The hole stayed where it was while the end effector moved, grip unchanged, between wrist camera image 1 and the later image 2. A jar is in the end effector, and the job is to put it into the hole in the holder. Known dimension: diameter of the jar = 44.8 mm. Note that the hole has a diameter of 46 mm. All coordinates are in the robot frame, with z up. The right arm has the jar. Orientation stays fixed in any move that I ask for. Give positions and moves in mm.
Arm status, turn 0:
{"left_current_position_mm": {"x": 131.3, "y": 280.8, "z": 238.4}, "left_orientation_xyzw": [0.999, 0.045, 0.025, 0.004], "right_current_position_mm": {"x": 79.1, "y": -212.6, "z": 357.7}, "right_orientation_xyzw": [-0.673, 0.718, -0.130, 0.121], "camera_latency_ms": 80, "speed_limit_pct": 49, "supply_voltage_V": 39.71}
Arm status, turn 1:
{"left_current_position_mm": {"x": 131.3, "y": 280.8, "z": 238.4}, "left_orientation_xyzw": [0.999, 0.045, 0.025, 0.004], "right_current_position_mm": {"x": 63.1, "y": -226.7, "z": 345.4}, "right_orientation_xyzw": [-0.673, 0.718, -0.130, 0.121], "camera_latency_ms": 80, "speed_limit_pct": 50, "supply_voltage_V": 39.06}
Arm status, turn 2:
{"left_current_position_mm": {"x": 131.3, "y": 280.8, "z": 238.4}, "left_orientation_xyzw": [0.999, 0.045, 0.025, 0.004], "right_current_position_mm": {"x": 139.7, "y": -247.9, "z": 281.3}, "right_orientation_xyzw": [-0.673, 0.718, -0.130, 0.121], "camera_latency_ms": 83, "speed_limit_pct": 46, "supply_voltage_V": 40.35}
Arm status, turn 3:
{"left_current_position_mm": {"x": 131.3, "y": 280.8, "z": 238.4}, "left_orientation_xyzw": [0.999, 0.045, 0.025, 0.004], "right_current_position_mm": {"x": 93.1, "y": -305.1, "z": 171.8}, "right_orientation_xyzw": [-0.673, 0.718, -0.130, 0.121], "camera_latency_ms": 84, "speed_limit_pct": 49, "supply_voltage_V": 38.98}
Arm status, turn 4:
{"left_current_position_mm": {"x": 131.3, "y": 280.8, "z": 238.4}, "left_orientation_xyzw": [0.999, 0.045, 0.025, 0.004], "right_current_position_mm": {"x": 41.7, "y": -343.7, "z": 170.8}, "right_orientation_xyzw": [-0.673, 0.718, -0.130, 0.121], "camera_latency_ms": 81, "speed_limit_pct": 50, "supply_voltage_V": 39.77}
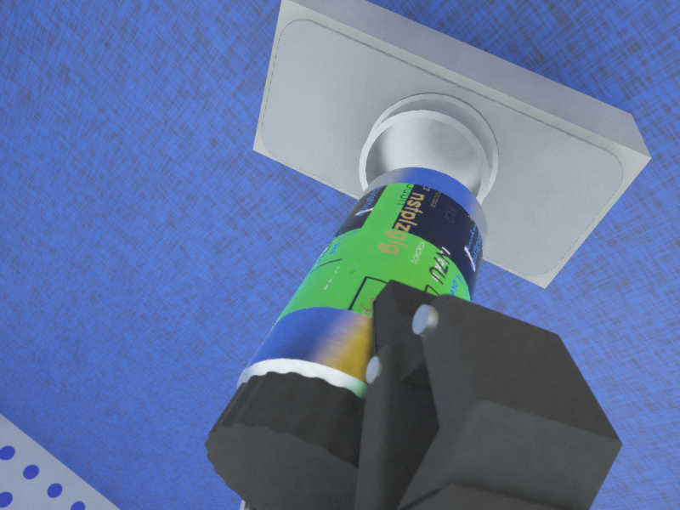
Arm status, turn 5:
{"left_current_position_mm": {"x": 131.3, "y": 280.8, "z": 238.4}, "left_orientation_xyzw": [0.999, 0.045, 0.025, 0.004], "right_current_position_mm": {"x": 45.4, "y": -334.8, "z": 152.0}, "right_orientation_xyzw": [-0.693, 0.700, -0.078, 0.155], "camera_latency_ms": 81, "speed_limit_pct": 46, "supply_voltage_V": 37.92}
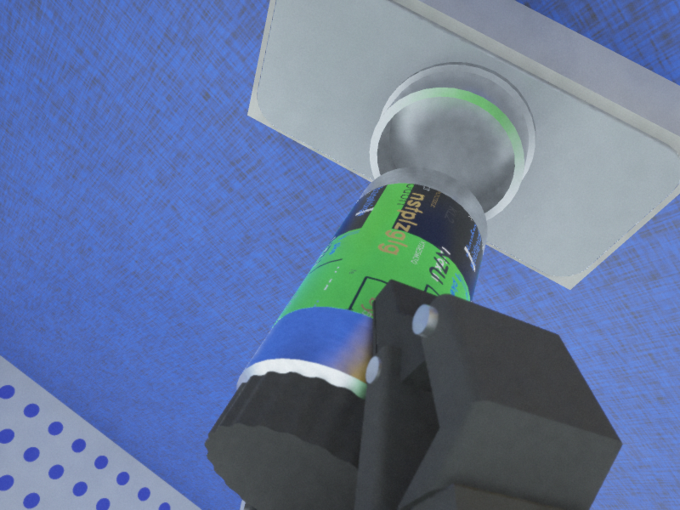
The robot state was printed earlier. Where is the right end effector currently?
{"x": 45.4, "y": -334.8, "z": 152.0}
